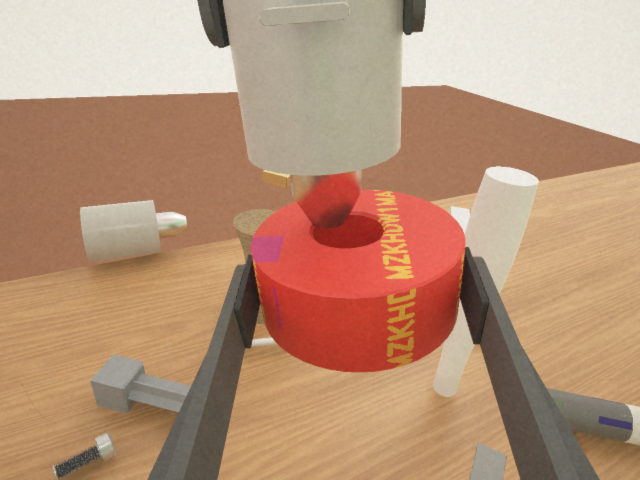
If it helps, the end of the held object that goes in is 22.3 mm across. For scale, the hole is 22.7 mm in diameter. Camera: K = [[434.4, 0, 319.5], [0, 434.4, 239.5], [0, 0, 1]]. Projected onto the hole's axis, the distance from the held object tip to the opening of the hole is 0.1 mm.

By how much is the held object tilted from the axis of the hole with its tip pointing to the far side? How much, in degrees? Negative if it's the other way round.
0
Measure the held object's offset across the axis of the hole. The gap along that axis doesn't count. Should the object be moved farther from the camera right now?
No
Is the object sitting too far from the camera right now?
Yes
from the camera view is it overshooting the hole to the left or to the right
to the left
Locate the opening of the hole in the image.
[347, 228]
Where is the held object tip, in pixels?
[328, 220]
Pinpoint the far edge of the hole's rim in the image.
[346, 212]
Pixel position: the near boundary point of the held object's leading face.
[329, 228]
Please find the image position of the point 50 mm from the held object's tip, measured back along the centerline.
[317, 58]
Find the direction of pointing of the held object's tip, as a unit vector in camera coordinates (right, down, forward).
[0.07, 0.86, 0.50]
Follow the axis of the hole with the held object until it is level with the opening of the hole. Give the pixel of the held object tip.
[329, 220]
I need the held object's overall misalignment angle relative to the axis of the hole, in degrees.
0°
